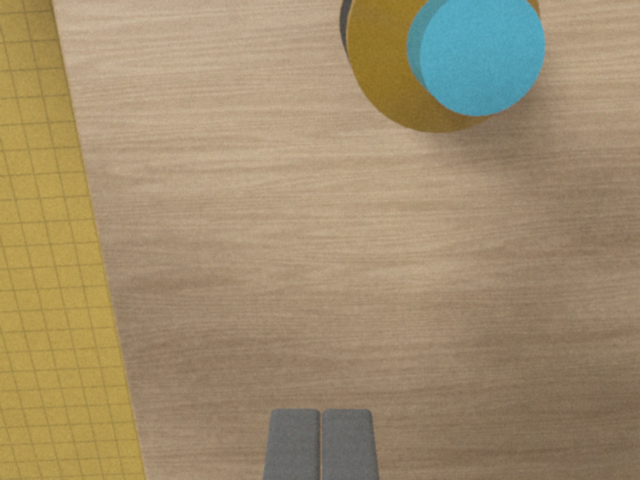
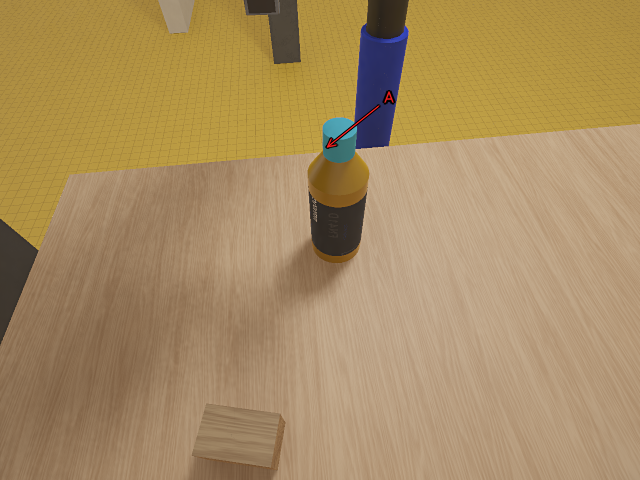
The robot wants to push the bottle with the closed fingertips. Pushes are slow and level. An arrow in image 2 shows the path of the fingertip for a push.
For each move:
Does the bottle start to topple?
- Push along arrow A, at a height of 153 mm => Yes
